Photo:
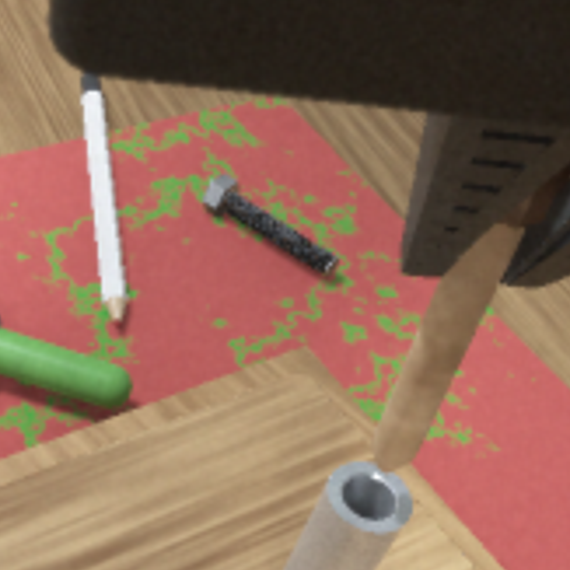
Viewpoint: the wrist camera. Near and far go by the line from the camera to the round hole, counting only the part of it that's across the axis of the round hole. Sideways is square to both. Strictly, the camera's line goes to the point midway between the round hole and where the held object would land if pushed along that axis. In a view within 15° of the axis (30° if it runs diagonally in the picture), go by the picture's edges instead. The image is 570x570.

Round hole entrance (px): [370, 496]
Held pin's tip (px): [385, 466]
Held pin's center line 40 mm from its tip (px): [474, 270]
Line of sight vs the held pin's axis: 47.1°
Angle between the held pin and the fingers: 27.3°
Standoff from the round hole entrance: 8 mm
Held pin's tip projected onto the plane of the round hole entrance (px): [368, 495]
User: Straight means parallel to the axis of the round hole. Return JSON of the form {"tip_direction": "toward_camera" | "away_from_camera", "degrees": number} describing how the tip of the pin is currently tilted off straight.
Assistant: {"tip_direction": "toward_camera", "degrees": 4.7}
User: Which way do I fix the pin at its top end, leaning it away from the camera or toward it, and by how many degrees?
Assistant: Toward the camera, 4.7°
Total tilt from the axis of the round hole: 6.1°
